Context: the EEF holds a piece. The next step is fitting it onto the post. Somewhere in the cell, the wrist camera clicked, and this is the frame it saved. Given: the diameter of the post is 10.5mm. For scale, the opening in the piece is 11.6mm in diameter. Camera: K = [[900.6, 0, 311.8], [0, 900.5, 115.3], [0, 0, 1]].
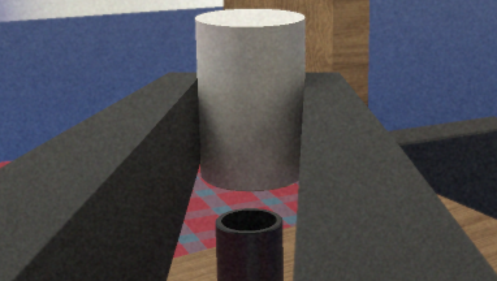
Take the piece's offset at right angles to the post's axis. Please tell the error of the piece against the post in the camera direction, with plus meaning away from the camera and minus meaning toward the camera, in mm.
-5 mm
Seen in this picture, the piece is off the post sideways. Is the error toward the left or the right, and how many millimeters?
Toward the right, 1 mm
